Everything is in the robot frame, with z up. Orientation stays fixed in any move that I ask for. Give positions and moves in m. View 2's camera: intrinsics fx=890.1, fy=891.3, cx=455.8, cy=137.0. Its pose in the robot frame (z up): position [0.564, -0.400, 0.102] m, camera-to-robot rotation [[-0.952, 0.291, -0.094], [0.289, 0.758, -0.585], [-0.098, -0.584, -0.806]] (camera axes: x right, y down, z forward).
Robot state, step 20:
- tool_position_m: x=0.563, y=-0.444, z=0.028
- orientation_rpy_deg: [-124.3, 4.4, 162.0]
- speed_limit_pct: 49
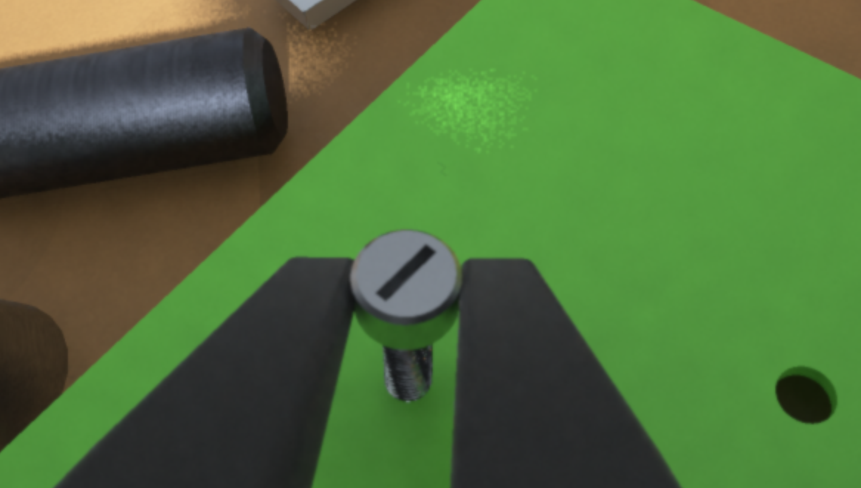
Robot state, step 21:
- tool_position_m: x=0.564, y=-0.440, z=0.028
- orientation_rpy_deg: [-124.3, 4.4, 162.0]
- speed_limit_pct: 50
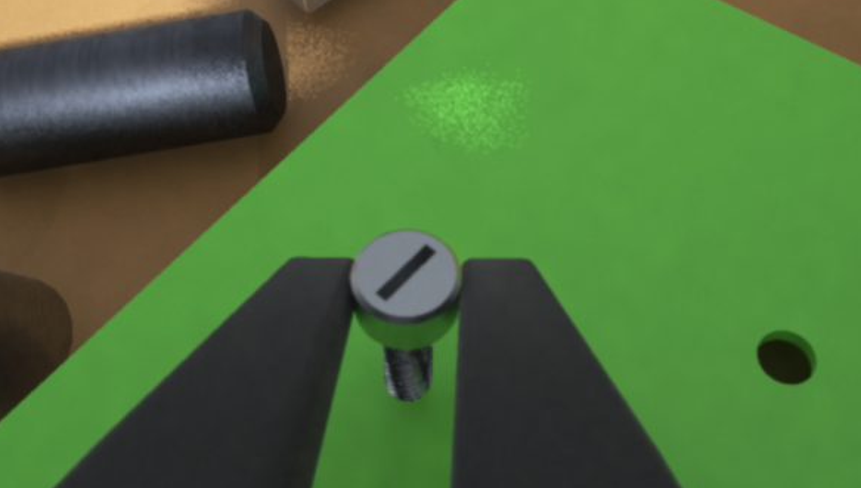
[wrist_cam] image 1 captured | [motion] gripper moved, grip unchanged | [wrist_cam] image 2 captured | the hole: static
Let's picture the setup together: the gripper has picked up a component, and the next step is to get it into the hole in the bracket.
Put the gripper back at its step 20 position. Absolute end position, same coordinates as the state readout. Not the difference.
x=0.563, y=-0.444, z=0.028
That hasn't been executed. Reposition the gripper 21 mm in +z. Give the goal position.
x=0.564, y=-0.440, z=0.049
